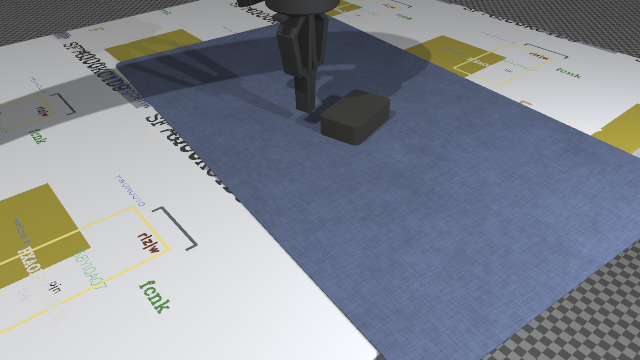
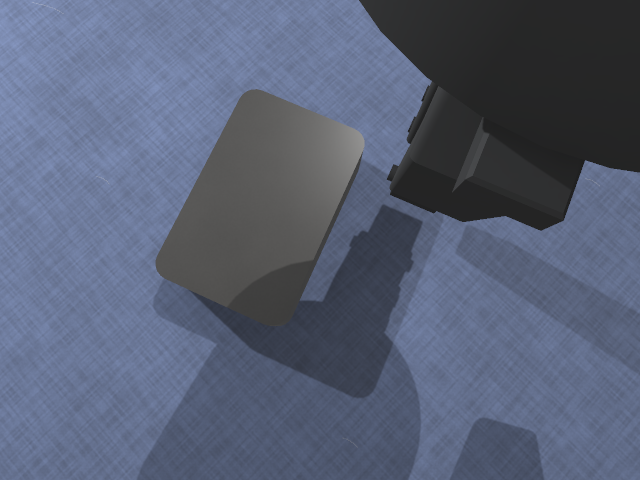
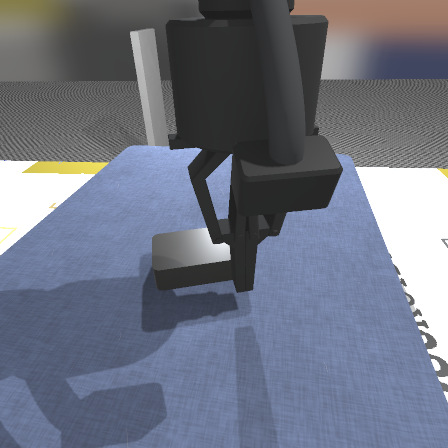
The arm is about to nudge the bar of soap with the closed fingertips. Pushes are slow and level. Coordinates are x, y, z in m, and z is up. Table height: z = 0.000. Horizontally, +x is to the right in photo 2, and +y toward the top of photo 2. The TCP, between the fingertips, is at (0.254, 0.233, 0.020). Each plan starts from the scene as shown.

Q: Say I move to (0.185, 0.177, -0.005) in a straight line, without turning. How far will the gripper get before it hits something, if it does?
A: About 0.039 m

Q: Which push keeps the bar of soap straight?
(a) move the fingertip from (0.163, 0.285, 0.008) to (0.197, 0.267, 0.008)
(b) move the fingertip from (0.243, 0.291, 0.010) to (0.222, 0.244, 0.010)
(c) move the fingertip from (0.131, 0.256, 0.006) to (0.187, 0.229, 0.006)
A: (c)

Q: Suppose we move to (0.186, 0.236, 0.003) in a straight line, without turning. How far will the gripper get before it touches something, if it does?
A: About 0.019 m

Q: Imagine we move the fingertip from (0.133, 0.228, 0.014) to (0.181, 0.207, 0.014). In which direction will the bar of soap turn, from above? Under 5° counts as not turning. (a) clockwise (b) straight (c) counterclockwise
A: c

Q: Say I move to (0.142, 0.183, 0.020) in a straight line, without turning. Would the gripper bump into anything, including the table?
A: Yes.

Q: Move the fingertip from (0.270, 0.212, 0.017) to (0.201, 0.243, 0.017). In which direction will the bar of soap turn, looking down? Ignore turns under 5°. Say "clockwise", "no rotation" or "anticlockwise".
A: anticlockwise

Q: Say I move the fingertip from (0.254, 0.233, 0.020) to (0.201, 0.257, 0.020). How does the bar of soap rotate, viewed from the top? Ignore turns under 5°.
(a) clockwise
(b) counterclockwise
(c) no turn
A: b

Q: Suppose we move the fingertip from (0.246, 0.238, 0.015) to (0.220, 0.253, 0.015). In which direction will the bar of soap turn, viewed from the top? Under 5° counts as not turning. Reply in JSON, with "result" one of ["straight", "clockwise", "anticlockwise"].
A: {"result": "anticlockwise"}
